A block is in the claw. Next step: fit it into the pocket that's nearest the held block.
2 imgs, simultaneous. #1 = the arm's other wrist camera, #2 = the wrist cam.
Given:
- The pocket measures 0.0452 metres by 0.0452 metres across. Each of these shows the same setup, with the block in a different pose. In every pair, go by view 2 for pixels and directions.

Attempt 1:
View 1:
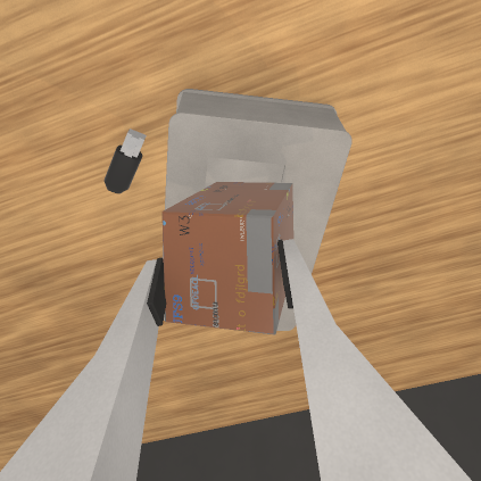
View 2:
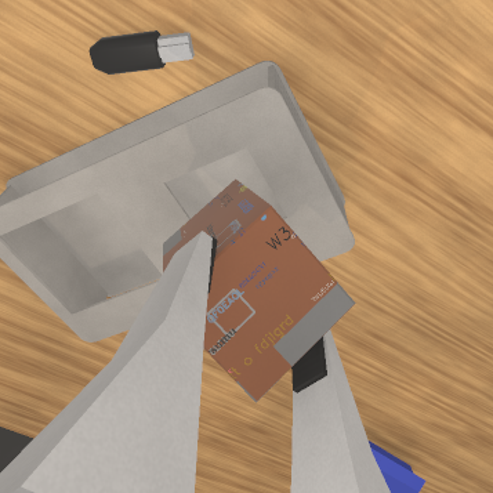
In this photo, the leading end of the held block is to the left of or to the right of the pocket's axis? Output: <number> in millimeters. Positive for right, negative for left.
+4.2
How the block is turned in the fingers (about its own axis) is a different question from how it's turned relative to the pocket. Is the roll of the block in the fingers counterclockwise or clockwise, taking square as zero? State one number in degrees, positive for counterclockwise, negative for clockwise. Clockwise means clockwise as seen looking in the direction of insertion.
-9
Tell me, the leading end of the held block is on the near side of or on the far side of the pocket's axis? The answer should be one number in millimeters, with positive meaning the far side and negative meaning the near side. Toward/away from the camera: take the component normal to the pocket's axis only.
+5.0
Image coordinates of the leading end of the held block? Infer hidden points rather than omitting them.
[230, 244]
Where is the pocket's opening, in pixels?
[226, 200]

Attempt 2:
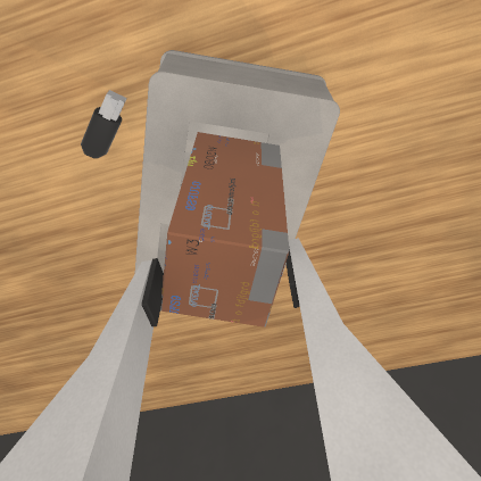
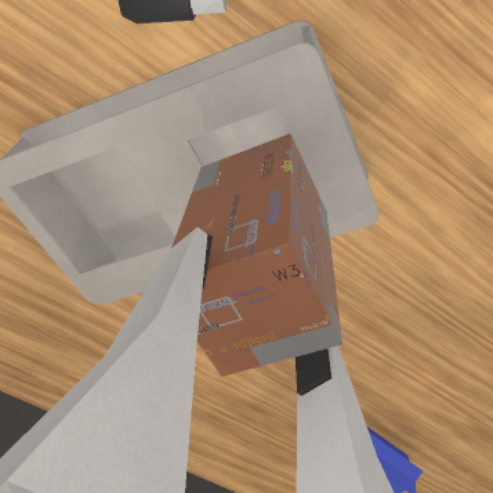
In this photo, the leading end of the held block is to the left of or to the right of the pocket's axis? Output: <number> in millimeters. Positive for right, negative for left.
+7.7
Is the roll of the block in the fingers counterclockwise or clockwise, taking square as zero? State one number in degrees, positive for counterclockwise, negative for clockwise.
-20
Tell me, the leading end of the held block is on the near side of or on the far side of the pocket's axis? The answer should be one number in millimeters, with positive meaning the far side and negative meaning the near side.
+1.1
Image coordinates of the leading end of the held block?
[265, 188]
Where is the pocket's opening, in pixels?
[250, 163]

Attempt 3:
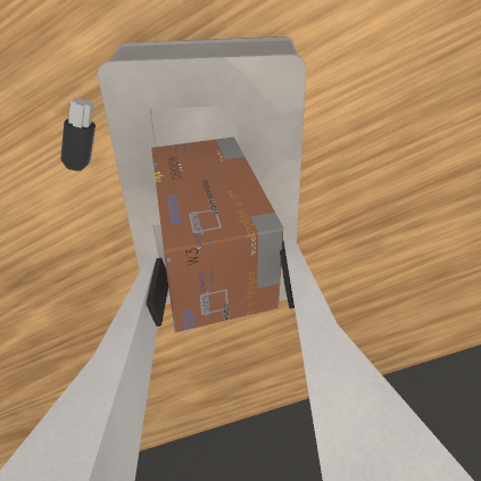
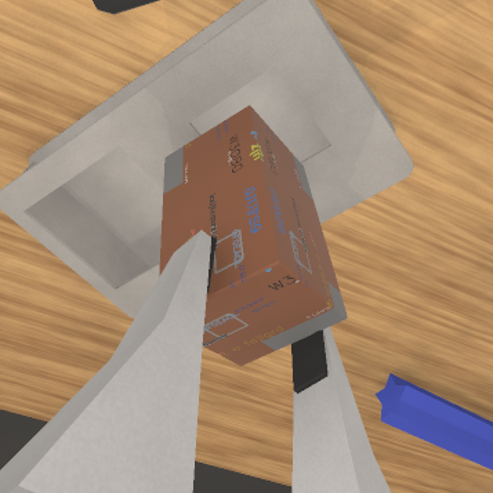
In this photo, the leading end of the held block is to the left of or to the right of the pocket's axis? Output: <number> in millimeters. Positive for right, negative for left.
-9.7
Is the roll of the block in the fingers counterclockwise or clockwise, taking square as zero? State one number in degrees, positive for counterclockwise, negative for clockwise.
-11
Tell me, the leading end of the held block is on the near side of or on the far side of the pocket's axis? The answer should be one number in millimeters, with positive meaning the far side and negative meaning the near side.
+7.5
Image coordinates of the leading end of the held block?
[236, 160]
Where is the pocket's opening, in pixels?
[261, 134]

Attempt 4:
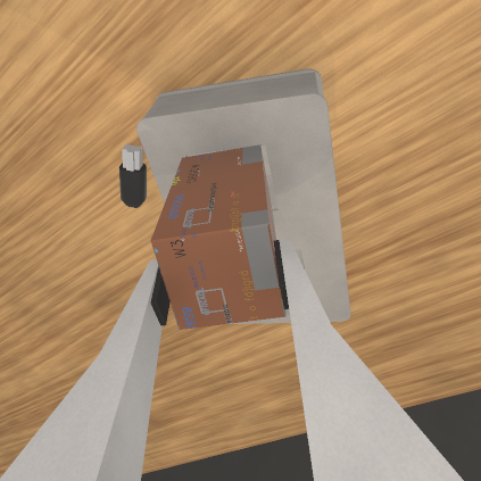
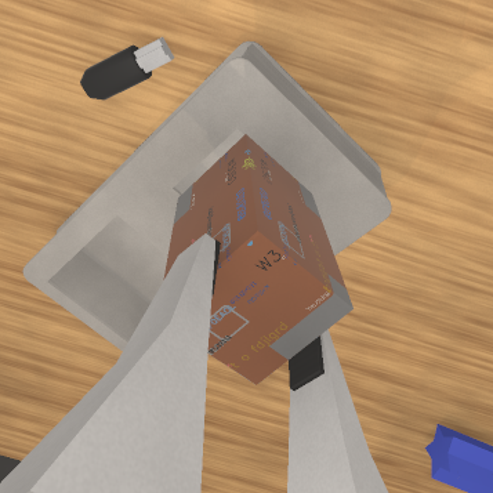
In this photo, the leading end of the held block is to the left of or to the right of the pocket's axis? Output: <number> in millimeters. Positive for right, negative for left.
+3.5
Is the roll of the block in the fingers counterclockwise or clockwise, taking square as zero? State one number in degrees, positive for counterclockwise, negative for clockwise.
0
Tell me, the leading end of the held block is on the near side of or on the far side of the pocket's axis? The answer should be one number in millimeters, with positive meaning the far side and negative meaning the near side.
-5.6
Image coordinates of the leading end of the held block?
[245, 195]
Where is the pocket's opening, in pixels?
[239, 191]

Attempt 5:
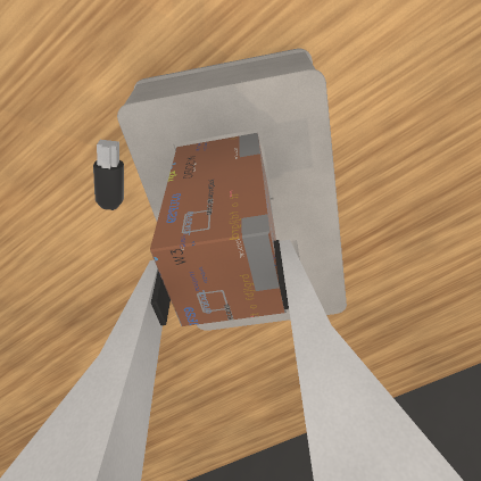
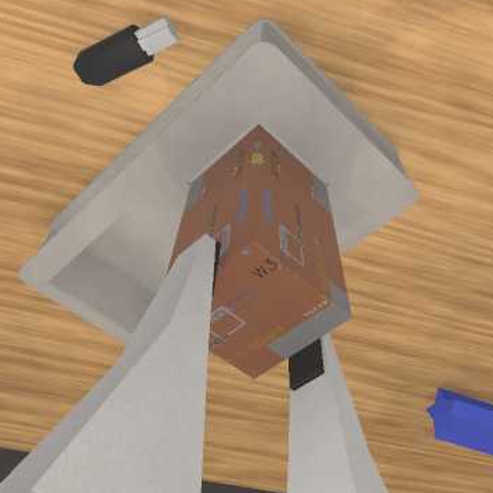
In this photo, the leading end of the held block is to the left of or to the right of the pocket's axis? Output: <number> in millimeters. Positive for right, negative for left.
0.0
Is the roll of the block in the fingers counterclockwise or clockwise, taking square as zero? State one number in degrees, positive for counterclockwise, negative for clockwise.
0
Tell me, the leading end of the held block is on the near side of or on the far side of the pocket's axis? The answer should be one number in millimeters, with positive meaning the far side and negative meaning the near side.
0.0
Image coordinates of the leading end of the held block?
[258, 183]
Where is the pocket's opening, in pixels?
[258, 183]

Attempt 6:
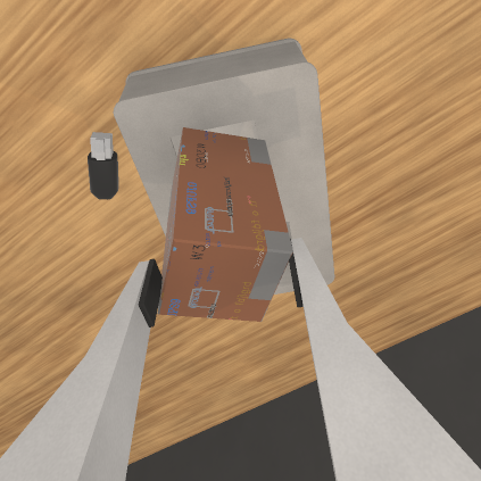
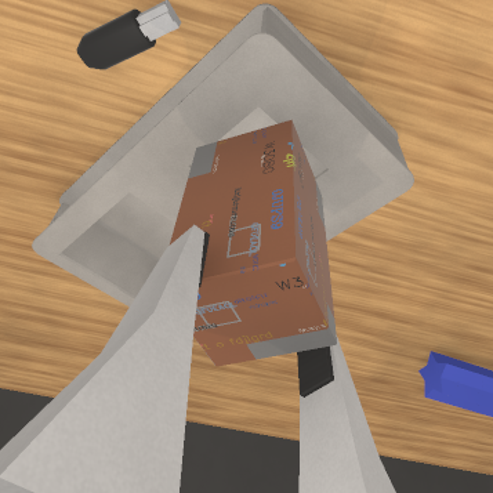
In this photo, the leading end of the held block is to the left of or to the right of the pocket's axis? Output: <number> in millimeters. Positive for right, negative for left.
+1.3
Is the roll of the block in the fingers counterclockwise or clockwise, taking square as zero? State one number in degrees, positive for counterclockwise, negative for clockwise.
-24
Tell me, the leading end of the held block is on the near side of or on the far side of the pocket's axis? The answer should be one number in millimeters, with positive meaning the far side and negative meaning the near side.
-4.5
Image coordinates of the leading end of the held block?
[261, 171]
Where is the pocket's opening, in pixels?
[258, 167]
